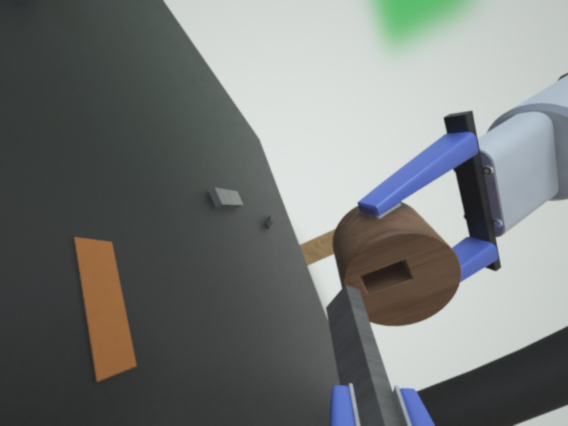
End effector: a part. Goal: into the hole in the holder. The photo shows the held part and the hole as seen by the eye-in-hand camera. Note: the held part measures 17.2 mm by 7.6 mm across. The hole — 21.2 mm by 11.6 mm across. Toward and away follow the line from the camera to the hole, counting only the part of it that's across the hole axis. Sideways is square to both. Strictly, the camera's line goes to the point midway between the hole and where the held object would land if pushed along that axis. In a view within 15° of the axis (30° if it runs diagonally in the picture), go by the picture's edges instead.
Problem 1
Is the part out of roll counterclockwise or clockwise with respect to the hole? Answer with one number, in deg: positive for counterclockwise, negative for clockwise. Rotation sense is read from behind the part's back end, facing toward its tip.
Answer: +35.5
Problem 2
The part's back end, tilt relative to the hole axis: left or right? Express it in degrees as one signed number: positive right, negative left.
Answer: +0.6
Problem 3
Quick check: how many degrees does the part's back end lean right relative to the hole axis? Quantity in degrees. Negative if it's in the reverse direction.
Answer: +0.6
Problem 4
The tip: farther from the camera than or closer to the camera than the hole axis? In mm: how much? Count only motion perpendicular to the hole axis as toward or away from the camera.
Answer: Farther, 3 mm
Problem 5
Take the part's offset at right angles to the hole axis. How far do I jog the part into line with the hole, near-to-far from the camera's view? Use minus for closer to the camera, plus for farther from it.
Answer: -3 mm
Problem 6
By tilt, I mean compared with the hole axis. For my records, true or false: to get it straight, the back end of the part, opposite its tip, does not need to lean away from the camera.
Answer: True
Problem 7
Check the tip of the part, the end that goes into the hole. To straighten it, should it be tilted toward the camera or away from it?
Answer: Away from it
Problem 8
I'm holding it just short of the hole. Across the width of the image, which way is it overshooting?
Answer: To the left.
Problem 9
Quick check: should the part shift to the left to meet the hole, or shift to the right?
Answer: It should shift to the right.
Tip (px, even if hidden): (341, 298)
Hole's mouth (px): (386, 278)
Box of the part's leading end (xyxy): [327, 284, 357, 310]
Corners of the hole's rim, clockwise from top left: (359, 277), (404, 260), (412, 279), (368, 295)
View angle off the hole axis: 40.0°
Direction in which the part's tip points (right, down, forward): [-0.02, -0.51, 0.86]
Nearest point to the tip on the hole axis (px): (386, 279)
